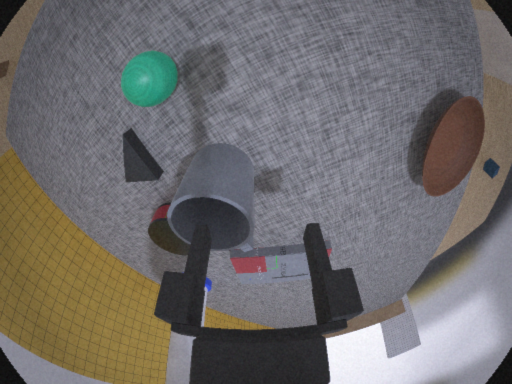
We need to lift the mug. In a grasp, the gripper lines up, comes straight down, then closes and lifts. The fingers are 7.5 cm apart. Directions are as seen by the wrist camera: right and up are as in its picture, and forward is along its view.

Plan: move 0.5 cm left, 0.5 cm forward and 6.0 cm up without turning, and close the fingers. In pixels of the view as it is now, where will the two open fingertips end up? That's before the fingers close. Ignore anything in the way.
[205, 157] and [297, 155]

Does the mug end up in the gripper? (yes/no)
no

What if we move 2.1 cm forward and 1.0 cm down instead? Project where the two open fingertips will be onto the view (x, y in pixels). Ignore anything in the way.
[216, 238] and [298, 236]

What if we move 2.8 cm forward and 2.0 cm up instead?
[217, 205] and [297, 203]
